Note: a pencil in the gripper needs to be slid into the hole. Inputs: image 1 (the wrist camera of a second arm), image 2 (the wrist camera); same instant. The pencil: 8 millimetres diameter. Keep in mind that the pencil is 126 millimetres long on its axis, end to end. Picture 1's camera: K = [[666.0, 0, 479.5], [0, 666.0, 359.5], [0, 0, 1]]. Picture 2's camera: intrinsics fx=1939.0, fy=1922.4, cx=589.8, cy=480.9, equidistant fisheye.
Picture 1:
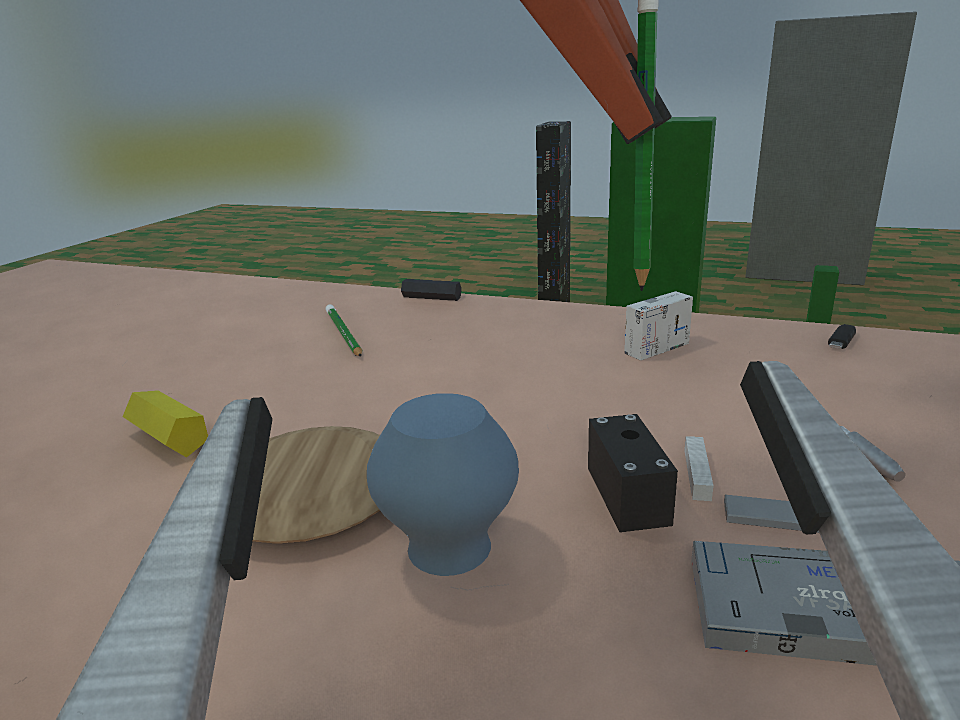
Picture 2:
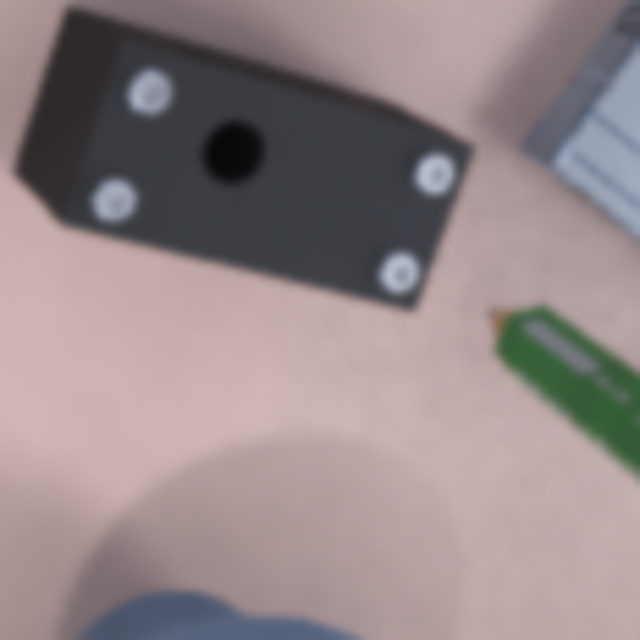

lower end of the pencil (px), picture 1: x=641, y=290
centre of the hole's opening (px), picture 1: x=630, y=434
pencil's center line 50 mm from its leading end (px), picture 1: x=644, y=177
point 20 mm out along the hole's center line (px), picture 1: x=632, y=399
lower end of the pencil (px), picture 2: x=492, y=313
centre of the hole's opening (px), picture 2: x=234, y=152
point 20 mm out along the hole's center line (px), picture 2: x=285, y=188
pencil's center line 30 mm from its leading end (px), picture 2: x=612, y=405
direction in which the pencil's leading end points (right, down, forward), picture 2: [-0.40, -0.35, 0.85]
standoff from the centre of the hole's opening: 76 mm
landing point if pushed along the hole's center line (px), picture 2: x=245, y=144
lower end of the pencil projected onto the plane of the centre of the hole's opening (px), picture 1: x=633, y=435
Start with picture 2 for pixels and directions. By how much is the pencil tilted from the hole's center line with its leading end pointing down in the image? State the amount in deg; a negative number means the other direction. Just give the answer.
+3
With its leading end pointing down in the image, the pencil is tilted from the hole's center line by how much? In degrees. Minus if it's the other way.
+3
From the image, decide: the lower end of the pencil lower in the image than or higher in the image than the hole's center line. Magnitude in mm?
higher, 1 mm
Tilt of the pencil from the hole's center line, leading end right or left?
right
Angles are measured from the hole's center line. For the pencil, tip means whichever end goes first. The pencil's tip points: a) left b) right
b
